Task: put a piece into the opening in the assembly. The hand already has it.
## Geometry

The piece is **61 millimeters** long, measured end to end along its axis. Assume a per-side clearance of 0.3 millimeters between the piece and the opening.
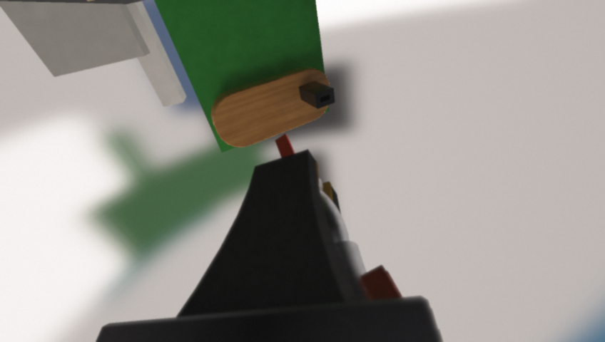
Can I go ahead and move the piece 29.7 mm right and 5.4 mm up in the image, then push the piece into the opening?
Not yet. Swing the piece's rear end 9 degrees right and 11 degrees up in the image, pivoting on its leading end. Turn it 22 degrees clockwise, as seen from its rear end. Then make that move, and slide it straight in.
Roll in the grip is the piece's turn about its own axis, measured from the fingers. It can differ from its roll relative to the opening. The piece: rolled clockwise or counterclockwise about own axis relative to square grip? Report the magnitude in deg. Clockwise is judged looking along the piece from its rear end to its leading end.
Can't tell exactly from this view: somewhere between 18 degrees clockwise and 10 degrees counterclockwise. I'd look again from closer, or from another side.
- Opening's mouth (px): (325, 98)
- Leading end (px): (281, 138)
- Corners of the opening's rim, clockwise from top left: (320, 97), (329, 94), (330, 99), (320, 102)
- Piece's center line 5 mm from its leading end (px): (284, 146)
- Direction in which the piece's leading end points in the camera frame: [-0.28, -0.64, 0.71]
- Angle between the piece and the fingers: 18 degrees
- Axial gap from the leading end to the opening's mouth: 20.6 mm
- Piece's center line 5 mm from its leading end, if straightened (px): (286, 144)
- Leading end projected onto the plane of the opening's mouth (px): (262, 119)
